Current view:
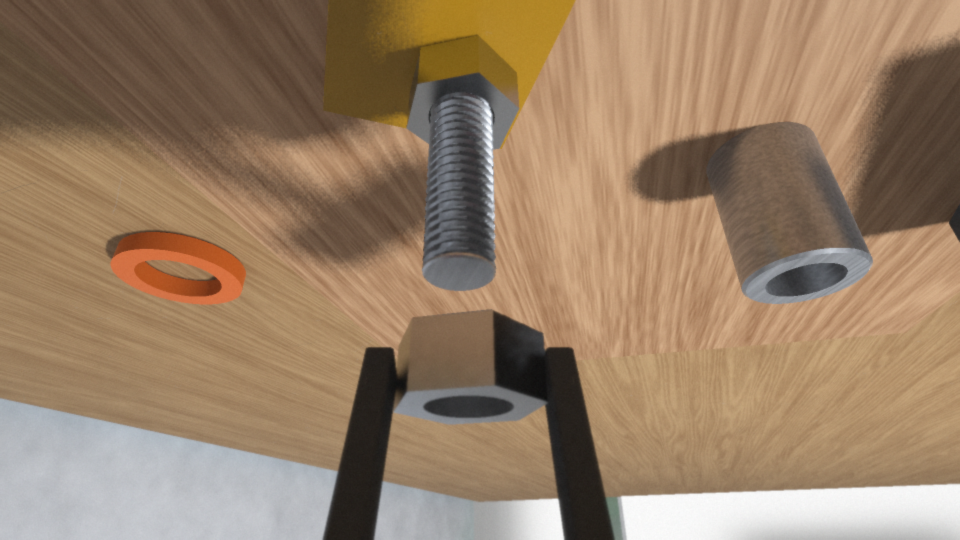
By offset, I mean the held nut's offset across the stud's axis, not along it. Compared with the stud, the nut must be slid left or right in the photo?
Left
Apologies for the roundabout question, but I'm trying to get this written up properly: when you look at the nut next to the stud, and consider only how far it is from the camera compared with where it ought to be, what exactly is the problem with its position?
It's too far from the camera
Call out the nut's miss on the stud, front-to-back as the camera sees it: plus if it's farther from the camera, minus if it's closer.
+1.8 mm
